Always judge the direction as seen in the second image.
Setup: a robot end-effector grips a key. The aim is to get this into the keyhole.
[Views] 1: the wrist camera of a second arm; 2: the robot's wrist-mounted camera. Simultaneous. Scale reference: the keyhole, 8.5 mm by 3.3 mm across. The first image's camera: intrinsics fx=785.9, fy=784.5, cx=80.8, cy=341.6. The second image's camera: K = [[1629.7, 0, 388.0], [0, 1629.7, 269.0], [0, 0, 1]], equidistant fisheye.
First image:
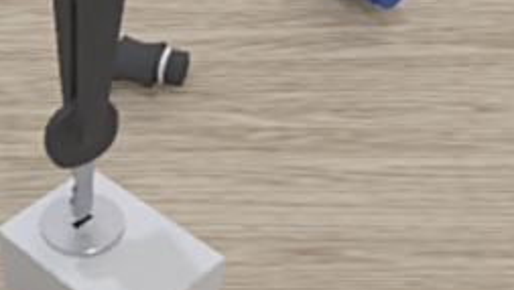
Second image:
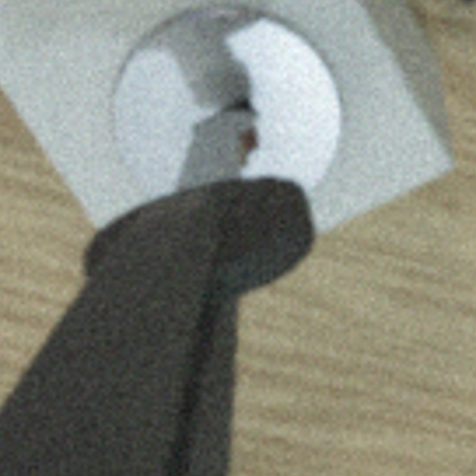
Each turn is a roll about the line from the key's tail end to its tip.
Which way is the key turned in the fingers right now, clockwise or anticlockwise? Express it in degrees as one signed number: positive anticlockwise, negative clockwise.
0
